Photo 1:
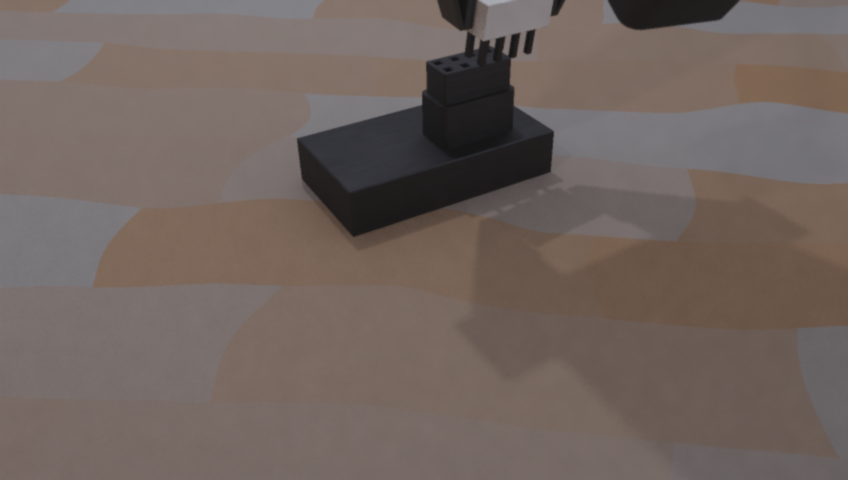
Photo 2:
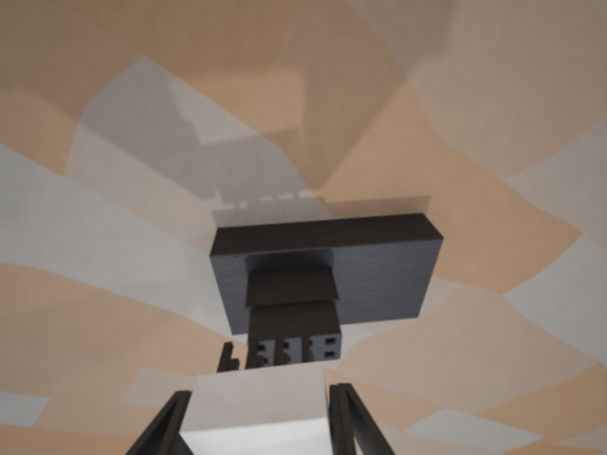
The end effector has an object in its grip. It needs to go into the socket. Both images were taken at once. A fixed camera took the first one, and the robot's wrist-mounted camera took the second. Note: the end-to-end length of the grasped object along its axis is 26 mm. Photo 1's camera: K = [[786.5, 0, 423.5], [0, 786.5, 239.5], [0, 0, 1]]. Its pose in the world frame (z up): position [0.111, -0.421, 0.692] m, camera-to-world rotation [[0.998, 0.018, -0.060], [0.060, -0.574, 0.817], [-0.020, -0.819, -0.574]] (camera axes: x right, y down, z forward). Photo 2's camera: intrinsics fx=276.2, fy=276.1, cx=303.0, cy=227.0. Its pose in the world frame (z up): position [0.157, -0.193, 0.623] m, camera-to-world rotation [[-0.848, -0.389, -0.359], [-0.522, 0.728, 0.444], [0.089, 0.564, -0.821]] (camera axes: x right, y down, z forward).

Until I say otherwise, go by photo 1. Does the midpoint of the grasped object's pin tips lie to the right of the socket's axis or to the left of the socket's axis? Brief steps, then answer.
Leading end at (498, 54), socket at (468, 59)
Gap along the axis ≈ 3.4 mm
Pushed straight in, it lands at (497, 62)
Its miss has a component of 29.2 px right
Scale that way ≈ 2.49 px/mm
Offset = 29.2 / 2.49 = 11.7 mm
Answer: Right

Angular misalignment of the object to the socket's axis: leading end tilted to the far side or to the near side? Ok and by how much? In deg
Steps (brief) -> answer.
Leading end at (498, 54)
20 mm back along its center line: (505, 6)
If it were straight, that would be at (499, 4)
The difference has a component of 0.9 px to the near side
At about 0.86 px/mm, that's 0.9 / 0.86 = 1.0 mm
Its back end leans asin(1.0 / 20) = 3° that way, so its leading end points to the far side
Answer: 3° to the far side

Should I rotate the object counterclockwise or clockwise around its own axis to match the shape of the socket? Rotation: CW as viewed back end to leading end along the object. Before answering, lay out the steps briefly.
Across its leading end, its midline runs from (472, 61) to (522, 48)
Matched to the socket, that would run from (470, 59) to (524, 49)
So it's rolled about 6° counterclockwise
Answer: Clockwise

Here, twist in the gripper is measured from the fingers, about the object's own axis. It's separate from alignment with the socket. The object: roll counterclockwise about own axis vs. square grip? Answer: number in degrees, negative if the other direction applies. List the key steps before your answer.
Across its leading end, its midline runs from (472, 61) to (522, 48)
Square in the fingers, that would run from (470, 59) to (524, 49)
So it's rolled about 6° counterclockwise
Answer: +6

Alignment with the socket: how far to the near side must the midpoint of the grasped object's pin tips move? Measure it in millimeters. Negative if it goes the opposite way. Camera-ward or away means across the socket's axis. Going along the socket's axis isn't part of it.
-2.8
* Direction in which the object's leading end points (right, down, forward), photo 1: [-0.08, 0.78, 0.62]
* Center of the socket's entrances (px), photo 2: (296, 351)
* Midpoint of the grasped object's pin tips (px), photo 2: (269, 348)
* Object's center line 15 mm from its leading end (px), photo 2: (265, 396)
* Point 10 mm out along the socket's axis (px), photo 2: (298, 381)
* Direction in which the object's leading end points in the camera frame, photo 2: [-0.03, -0.48, 0.88]
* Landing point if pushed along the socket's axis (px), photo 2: (269, 338)

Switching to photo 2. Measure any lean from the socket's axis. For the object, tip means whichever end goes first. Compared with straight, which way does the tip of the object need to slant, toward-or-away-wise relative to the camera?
Toward the camera

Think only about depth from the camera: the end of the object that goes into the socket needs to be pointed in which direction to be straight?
Toward the camera
